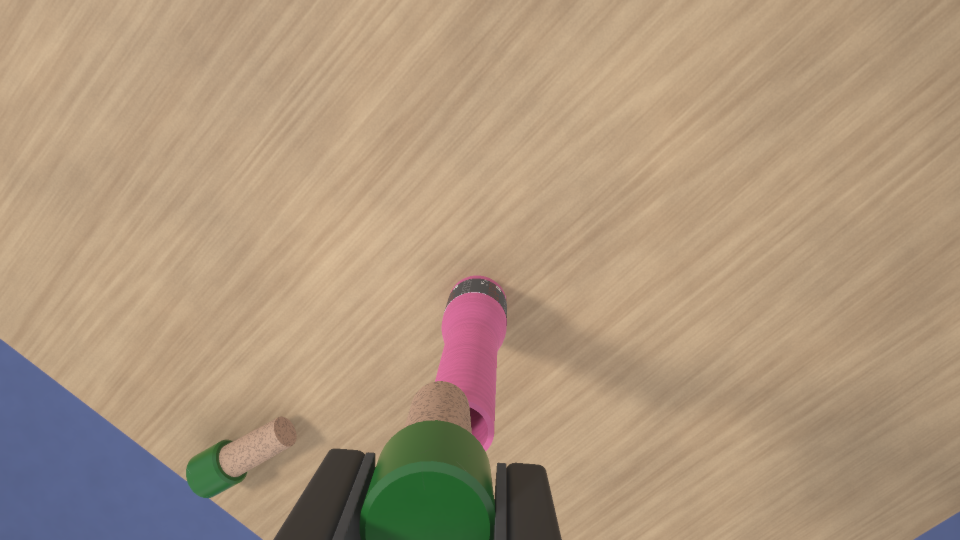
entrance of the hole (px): [458, 430]
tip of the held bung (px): [440, 409]
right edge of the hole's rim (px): [487, 436]
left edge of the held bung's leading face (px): [411, 404]
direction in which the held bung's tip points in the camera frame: [-0.03, -0.10, 0.99]
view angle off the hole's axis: 34.4°
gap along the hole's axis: 6.4 mm
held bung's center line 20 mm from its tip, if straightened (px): [427, 467]
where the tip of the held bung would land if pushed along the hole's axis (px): [443, 394]
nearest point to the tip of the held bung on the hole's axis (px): [456, 447]
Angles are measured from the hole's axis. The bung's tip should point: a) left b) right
b
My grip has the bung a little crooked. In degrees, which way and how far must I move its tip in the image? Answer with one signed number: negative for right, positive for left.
-2.9°
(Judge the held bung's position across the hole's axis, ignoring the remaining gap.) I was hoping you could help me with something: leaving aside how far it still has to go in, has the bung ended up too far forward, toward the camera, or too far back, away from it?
forward
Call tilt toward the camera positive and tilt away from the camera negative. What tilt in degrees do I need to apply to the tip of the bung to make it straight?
+11.5°
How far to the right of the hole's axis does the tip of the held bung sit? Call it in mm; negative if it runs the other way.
-5.2
